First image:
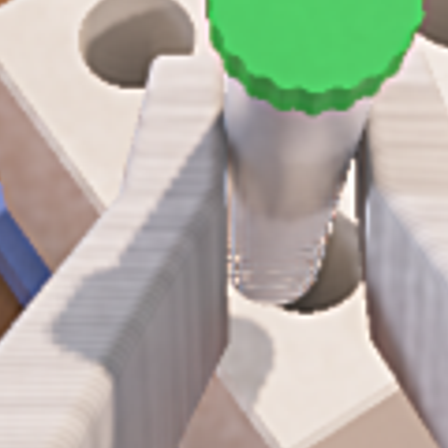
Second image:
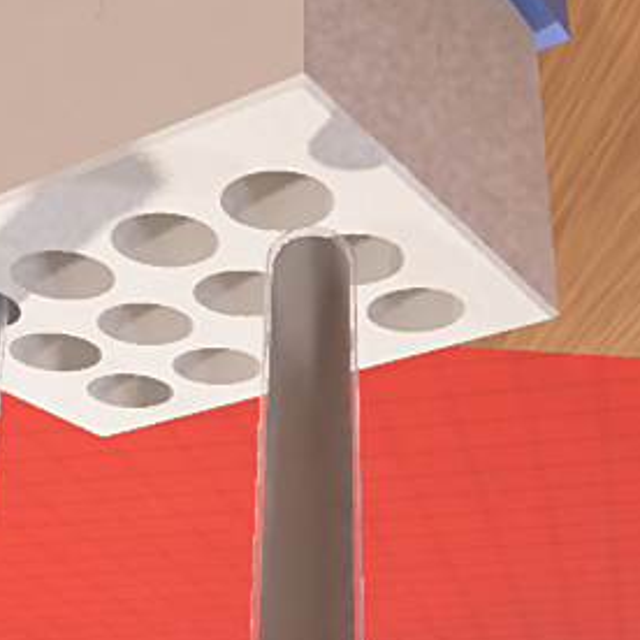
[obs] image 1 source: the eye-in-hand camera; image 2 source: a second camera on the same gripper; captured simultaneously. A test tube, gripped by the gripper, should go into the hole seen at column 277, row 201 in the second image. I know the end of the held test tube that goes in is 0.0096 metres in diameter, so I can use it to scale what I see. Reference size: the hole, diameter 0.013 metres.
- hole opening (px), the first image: [305, 257]
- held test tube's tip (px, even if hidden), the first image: [270, 259]
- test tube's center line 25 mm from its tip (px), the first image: [277, 217]
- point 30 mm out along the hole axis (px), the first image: [312, 121]
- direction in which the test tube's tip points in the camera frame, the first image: [-0.01, 0.19, 0.98]
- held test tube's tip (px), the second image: [311, 254]
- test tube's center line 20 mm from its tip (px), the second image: [309, 400]
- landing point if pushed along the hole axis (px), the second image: [311, 180]
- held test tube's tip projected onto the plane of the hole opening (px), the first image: [270, 296]
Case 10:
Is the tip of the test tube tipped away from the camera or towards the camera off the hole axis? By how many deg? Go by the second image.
away, 16°
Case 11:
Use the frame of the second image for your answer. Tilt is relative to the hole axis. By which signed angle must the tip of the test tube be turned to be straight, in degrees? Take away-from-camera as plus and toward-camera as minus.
-16°
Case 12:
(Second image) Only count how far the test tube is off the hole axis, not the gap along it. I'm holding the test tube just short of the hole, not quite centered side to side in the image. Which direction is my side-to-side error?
Rightward.
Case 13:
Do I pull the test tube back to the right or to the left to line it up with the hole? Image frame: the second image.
left
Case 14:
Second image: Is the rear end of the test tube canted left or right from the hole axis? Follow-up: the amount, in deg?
left, 1°
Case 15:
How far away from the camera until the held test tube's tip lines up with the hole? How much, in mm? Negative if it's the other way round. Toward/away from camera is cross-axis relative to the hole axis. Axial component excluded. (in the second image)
4
